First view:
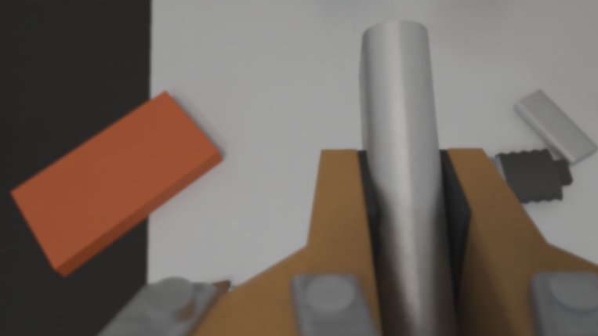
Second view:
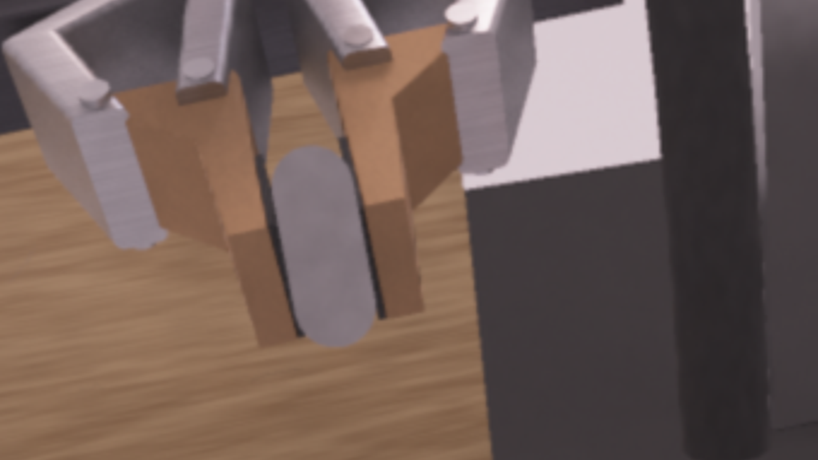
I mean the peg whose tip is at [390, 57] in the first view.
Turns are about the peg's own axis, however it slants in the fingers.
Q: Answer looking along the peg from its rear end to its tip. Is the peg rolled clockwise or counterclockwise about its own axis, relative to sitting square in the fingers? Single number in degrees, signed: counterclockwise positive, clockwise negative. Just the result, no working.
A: 2
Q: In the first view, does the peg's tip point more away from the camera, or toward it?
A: Away
